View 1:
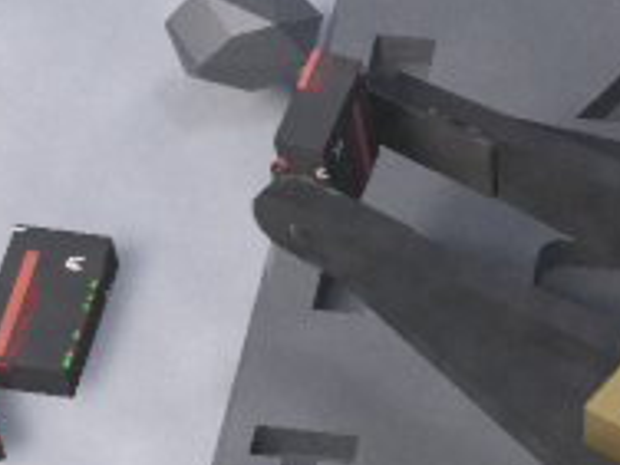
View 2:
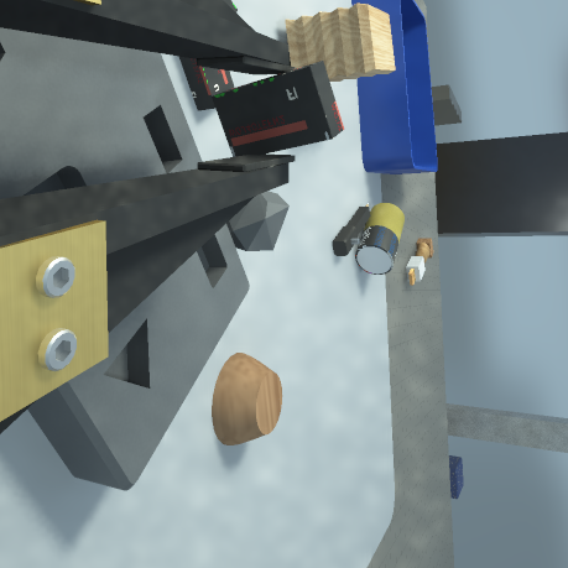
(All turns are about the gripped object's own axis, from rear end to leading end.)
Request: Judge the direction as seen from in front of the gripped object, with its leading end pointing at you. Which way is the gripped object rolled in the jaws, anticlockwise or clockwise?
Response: Clockwise
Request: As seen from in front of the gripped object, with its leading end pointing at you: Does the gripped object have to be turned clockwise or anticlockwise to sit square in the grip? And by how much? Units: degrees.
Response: 15° anticlockwise
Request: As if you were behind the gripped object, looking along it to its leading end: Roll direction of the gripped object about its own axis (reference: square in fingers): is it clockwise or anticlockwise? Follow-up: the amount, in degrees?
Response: 15° anticlockwise
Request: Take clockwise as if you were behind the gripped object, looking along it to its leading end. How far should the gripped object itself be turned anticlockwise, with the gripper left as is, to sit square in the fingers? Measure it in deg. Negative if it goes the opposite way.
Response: -15
